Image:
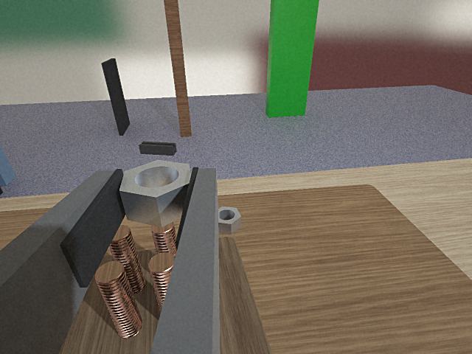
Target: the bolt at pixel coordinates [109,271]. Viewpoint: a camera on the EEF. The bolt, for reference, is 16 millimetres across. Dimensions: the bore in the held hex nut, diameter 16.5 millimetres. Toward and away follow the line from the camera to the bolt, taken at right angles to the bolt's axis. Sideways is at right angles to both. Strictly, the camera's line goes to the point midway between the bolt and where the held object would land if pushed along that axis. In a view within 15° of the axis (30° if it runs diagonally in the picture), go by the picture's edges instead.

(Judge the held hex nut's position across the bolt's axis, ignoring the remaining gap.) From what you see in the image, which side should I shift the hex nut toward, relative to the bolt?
The left
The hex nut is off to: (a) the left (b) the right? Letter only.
b
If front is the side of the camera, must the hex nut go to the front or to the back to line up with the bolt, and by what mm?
To the back, 30.9 mm.
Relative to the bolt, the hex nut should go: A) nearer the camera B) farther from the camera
B
